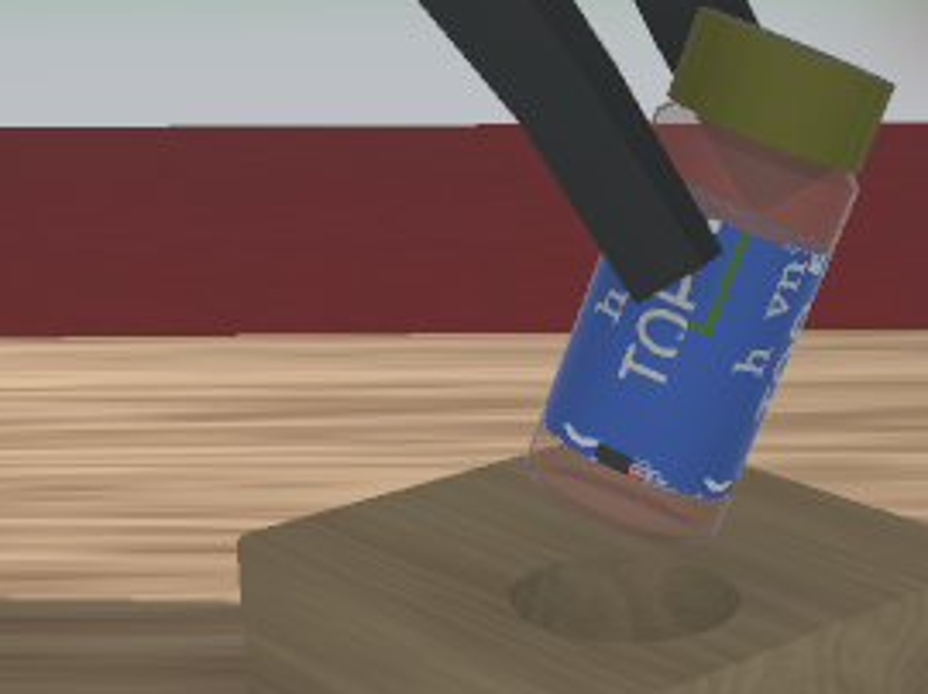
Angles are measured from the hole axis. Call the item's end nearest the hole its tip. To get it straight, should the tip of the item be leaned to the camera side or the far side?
Lean it 4° to the far side.

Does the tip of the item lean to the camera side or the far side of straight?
It leans to the camera side, by 4°.

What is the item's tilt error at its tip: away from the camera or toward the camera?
The tip is off by 4° toward the camera.

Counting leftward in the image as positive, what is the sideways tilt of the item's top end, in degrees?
-20°

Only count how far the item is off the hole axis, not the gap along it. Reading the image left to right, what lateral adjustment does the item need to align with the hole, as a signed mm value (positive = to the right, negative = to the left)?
+1.4 mm

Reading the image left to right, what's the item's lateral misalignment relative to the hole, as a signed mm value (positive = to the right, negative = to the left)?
-1.4 mm

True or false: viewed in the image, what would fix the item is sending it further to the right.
True
